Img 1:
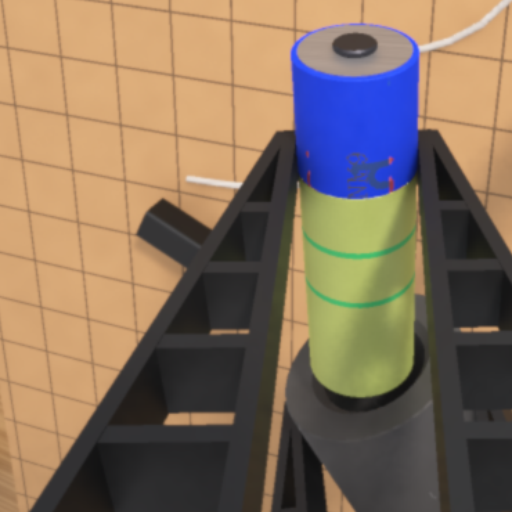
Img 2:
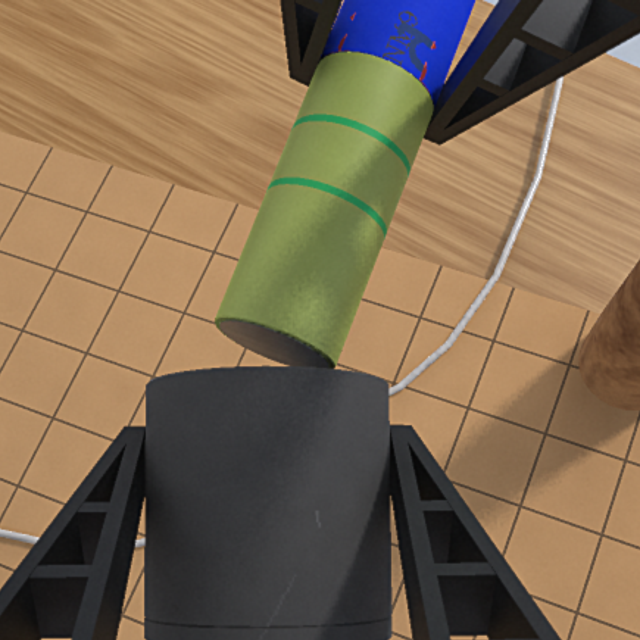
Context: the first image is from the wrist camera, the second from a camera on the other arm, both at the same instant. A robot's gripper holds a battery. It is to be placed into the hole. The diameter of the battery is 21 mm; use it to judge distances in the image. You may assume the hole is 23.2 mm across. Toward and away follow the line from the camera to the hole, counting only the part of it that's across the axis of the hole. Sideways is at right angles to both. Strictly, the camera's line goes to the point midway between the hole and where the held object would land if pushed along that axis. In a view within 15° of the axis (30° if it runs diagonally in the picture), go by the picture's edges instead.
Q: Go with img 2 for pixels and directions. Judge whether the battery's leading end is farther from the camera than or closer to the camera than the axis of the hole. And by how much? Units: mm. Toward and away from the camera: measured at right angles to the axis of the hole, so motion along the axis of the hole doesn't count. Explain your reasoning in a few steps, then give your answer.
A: Img 2: leading end at x=273, y=347, hole at x=267, y=385
Img 1: leading end at x=362, y=359, hole at x=370, y=360
Let g be the gap along the axis, d the offset away from img 2's camera, and s the offset to the right in img 2
s ≈ 1.0 mm
In img 2 it looks 6.2 mm out along the axis: 0.99 g - 0.15 d = 6.2
In img 1 it looks 1.2 mm out along the axis: 0.74 g + 0.59 d - 0.33 s = 1.2
Solving: g = 5.6 mm, d = -4.4 mm
So: Closer, 4.4 mm

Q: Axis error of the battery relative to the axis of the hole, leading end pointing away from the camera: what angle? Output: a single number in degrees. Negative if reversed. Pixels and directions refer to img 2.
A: -4

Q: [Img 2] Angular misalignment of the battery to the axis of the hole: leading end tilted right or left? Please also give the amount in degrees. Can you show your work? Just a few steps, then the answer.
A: Leading end at x=273, y=347
50 mm back along its center line: x=379, y=78
If it were straight, that would be at x=272, y=49
The difference has a component of 107.6 px right
At about 5.96 px/mm, that's 107.6 / 5.96 = 18.1 mm
Its back end leans asin(18.1 / 50) = 21° that way, so its leading end points left
So: Left, 21°

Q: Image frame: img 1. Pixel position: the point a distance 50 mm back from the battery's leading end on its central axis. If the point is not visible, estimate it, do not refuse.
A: x=357, y=152

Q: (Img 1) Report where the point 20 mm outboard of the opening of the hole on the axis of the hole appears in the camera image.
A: x=332, y=295

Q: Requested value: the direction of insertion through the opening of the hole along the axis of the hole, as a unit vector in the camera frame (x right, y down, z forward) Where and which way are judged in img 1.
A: [0.37, 0.77, 0.52]

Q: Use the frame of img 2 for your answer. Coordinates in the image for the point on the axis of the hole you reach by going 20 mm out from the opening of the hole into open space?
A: x=267, y=267

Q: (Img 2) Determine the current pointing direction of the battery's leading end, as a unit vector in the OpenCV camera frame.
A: [-0.35, 0.92, -0.14]

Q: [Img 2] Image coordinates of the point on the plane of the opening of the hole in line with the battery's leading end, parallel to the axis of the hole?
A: x=274, y=381

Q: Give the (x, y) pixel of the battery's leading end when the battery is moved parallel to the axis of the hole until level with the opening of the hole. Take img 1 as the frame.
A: x=372, y=376
